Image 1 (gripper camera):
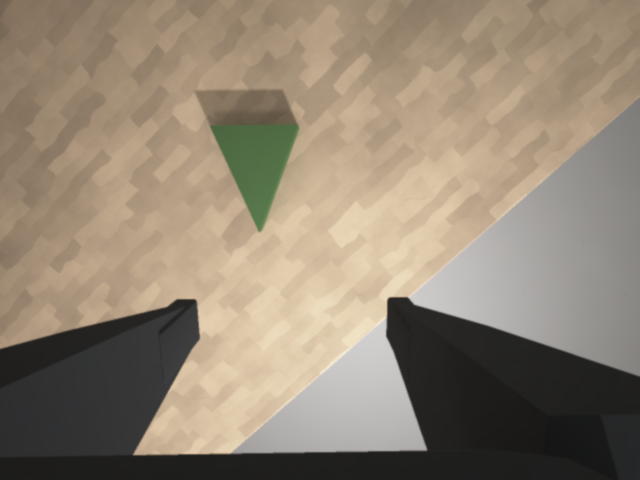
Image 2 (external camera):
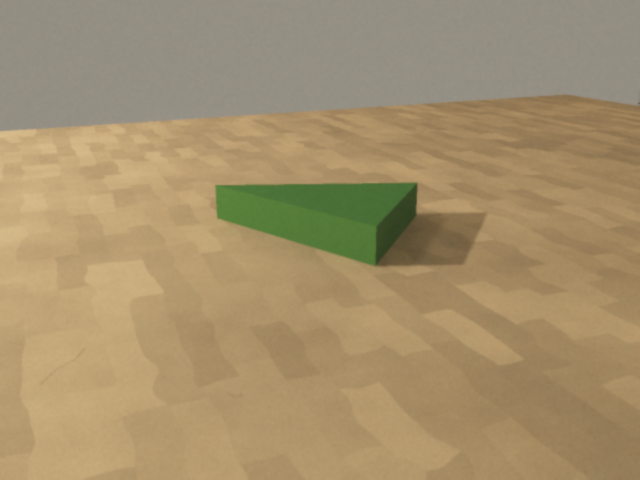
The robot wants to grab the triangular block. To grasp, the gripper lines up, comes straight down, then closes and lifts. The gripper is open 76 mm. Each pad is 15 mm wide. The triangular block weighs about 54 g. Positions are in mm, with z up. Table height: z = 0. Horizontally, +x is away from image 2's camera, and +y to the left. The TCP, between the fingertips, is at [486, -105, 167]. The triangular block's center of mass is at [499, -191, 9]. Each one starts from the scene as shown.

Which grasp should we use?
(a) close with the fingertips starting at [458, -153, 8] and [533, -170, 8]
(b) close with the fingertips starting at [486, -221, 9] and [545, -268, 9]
(a)

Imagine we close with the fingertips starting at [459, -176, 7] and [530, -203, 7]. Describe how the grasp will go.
It's held firmly, and lifts cleanly.

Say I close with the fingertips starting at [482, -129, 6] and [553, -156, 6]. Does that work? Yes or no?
Yes

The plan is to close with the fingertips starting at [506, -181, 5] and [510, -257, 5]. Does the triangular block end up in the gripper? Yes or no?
No
